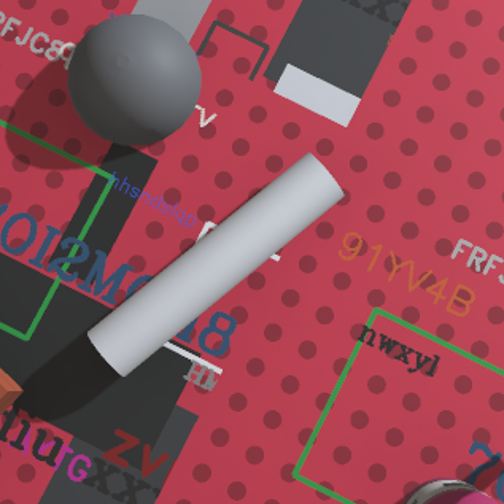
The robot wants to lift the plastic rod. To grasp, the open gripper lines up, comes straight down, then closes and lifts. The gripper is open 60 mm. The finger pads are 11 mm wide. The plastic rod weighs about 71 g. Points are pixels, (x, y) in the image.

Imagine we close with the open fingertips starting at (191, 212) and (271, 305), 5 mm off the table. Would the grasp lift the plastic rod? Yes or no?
Yes
